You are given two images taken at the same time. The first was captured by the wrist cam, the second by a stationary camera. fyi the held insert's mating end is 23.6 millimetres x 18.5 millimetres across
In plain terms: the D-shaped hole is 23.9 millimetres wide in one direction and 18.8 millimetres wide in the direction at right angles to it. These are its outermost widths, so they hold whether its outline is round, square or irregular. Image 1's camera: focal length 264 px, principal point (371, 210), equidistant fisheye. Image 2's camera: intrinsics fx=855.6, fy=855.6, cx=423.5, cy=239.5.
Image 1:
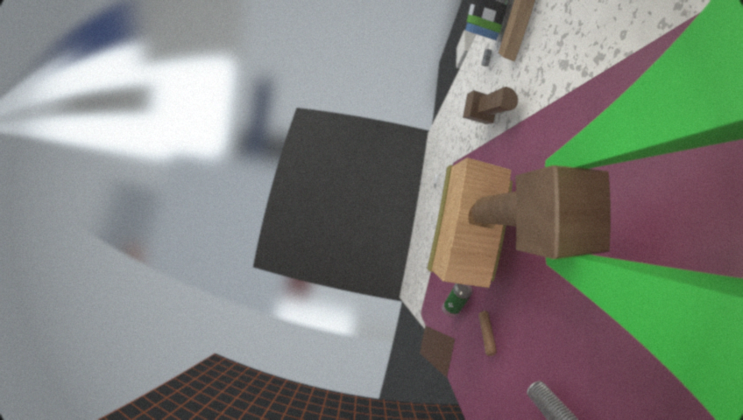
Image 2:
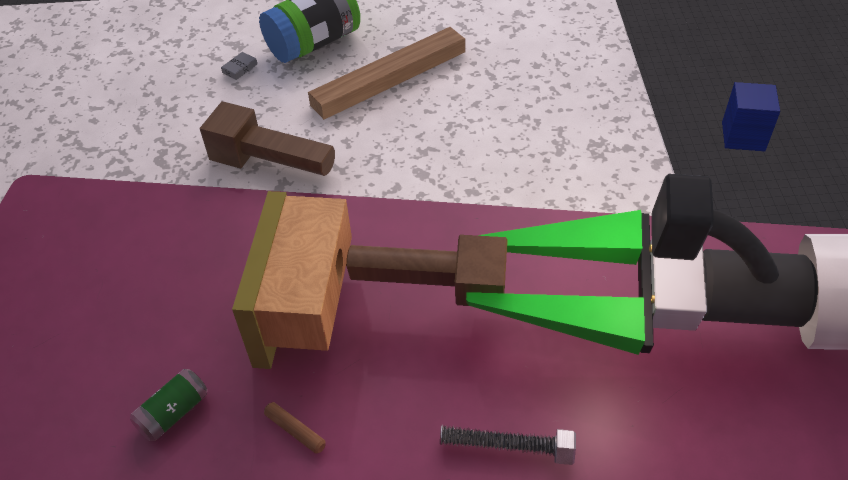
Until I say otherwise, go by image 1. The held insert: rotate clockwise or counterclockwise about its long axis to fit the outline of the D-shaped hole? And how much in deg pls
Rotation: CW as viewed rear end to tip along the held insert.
12° clockwise
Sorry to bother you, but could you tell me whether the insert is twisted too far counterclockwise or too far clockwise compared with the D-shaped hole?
Counterclockwise
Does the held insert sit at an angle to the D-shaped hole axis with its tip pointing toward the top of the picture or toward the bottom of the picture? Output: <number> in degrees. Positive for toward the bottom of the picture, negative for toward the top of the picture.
0
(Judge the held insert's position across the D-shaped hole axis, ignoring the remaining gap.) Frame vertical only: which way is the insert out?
Toward the top
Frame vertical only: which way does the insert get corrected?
Toward the bottom
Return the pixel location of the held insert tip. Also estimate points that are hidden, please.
(487, 212)
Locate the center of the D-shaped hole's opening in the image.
(483, 217)
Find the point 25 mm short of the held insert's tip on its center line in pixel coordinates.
(503, 212)
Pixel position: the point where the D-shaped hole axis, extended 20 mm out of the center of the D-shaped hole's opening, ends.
(494, 217)
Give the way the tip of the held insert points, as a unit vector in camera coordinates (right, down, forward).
[0.01, 0.01, 1.00]
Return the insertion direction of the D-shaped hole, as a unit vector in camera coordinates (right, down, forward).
[0.01, 0.01, 1.00]
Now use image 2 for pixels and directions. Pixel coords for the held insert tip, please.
(349, 263)
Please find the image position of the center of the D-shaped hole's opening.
(339, 267)
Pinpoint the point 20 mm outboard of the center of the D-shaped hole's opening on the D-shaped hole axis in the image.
(370, 269)
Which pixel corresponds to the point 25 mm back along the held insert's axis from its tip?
(388, 266)
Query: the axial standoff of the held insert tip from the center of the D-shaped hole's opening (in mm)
6.0
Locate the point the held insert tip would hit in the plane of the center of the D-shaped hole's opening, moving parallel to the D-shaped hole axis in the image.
(340, 263)
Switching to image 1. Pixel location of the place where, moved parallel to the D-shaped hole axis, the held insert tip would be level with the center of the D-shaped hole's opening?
(483, 212)
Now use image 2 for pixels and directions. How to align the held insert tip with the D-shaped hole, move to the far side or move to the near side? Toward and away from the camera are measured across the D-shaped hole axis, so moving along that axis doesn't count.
near side
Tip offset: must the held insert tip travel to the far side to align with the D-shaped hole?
no
